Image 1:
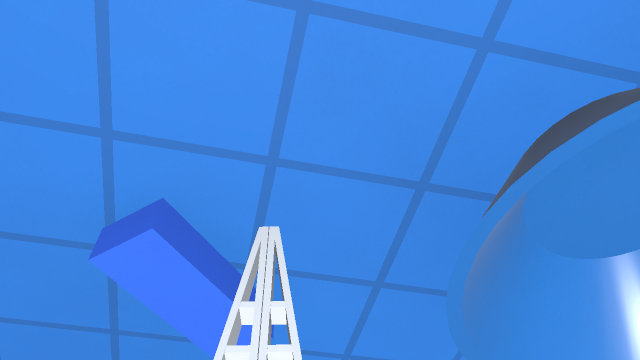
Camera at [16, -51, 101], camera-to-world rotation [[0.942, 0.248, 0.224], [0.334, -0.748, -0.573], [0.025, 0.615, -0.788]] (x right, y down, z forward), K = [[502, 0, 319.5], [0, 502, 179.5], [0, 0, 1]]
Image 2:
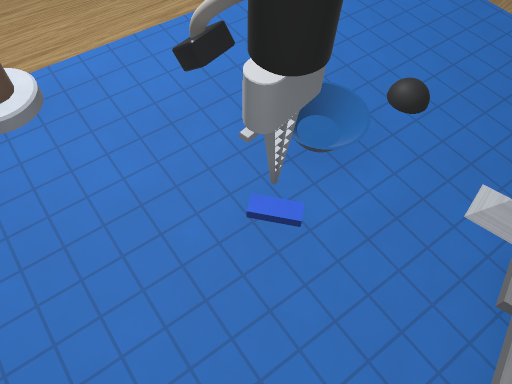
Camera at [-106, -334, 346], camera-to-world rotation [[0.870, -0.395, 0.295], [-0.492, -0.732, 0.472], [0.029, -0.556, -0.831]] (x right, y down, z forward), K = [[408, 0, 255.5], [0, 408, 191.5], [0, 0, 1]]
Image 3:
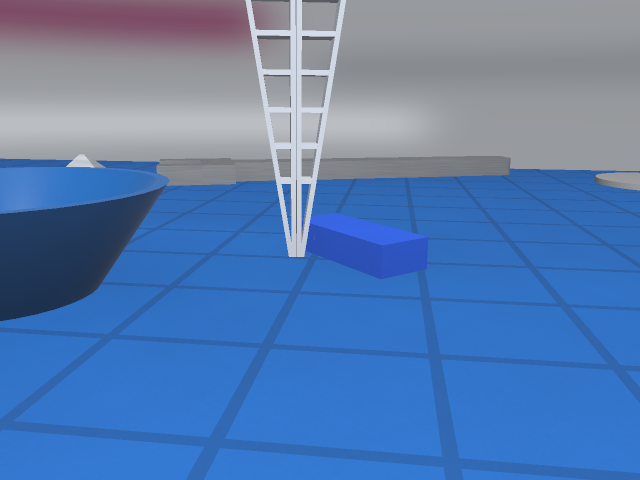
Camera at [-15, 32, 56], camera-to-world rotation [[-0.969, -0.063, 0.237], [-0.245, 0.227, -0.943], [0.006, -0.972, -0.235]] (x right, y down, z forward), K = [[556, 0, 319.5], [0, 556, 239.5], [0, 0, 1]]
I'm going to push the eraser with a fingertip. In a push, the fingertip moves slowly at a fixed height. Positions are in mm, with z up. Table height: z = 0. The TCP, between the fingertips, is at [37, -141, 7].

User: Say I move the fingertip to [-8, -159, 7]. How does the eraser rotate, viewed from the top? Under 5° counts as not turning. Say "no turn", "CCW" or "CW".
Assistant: CCW
